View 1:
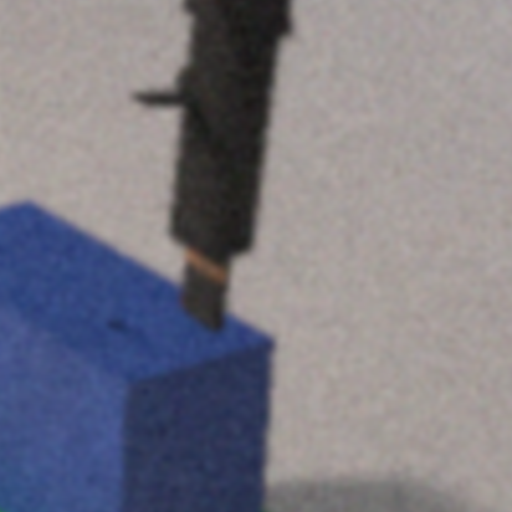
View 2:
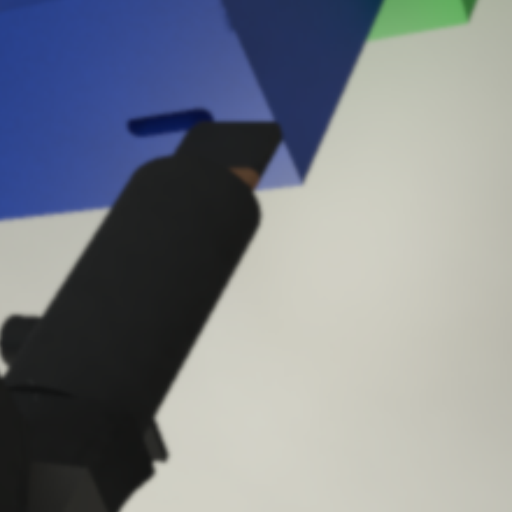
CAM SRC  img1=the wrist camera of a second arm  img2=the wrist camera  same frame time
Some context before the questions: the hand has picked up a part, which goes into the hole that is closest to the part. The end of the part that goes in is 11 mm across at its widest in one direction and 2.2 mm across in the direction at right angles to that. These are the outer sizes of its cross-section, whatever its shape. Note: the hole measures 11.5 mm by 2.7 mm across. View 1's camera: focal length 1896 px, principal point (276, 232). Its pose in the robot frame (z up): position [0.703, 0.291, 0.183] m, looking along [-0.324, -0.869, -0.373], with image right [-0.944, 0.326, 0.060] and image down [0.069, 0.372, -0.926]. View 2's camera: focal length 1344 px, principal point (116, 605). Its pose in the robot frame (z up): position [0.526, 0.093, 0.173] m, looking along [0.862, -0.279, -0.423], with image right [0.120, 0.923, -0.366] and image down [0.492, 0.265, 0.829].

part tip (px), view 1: (200, 320)
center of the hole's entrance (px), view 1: (134, 334)
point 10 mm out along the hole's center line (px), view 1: (136, 273)
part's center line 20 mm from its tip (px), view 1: (216, 190)
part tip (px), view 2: (238, 129)
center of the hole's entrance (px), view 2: (169, 123)
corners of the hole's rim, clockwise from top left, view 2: (123, 120), (207, 106), (217, 126), (133, 138)
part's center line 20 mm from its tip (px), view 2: (164, 253)
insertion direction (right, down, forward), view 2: [0.37, -0.83, 0.42]
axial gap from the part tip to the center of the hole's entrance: 6.5 mm
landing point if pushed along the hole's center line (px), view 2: (258, 87)
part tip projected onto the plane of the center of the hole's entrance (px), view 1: (198, 360)

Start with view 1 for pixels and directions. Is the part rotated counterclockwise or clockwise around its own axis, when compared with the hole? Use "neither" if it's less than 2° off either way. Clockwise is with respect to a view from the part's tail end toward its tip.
clockwise

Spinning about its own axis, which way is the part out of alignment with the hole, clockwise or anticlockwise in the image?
It's out clockwise.

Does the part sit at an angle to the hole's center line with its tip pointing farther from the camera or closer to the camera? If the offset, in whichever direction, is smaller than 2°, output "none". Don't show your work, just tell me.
closer

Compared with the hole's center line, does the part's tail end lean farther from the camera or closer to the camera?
farther

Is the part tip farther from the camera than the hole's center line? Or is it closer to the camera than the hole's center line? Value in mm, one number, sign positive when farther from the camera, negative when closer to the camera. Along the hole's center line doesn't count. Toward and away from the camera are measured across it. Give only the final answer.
-8.3

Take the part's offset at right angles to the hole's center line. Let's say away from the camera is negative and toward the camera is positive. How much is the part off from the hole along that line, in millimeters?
+8.3 mm

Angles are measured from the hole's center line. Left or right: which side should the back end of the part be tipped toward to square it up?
Left

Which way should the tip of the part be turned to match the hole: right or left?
Right

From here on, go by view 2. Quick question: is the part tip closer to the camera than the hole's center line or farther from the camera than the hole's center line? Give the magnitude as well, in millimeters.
10.8 mm closer

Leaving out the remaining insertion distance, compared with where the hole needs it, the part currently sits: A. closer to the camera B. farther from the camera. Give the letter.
A

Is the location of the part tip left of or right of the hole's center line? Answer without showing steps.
right
